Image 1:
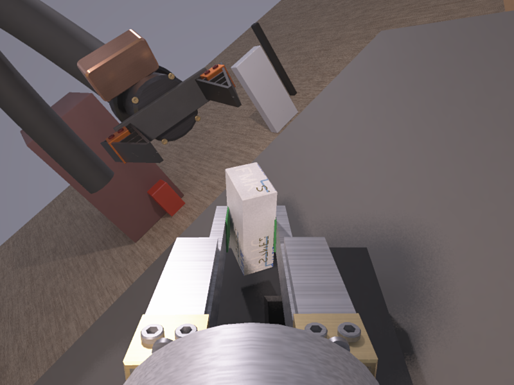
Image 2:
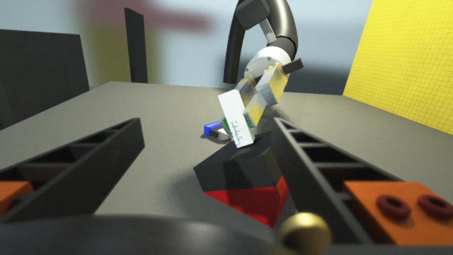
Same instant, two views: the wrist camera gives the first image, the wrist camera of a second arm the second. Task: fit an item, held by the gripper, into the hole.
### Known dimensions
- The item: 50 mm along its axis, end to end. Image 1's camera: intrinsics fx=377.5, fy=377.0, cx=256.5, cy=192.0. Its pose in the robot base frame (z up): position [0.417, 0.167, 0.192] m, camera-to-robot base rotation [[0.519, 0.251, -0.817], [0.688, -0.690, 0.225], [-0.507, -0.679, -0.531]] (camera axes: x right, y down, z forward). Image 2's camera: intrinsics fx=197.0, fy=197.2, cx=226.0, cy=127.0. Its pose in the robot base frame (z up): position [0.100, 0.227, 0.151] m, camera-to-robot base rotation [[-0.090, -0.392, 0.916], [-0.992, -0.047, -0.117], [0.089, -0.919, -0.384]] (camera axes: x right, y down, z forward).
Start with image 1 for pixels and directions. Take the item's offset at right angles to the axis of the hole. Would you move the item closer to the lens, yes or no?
Yes
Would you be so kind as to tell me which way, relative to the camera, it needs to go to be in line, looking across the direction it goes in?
Toward the camera
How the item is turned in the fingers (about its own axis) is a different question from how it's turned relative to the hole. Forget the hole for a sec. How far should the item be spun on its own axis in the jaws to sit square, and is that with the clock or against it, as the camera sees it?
21 degrees with the clock
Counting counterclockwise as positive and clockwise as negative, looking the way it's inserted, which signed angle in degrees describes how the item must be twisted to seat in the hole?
-21°
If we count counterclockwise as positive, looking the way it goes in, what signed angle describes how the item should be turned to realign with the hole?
-21°
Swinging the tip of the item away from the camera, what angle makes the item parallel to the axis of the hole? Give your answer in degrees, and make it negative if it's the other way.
-2
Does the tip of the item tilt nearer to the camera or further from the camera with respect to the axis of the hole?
further
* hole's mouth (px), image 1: (293, 326)
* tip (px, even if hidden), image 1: (250, 255)
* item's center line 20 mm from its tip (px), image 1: (250, 227)
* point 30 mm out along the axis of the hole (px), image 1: (298, 284)
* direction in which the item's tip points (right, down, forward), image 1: [-0.01, 0.77, 0.64]
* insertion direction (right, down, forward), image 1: [-0.01, 0.79, 0.61]
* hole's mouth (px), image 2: (248, 143)
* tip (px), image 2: (246, 142)
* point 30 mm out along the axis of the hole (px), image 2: (238, 119)
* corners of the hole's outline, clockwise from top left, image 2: (234, 149), (245, 140), (261, 136), (251, 146)
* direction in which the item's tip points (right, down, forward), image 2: [0.35, 0.94, 0.07]
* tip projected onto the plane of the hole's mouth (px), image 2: (250, 152)
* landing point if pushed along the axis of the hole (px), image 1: (250, 267)
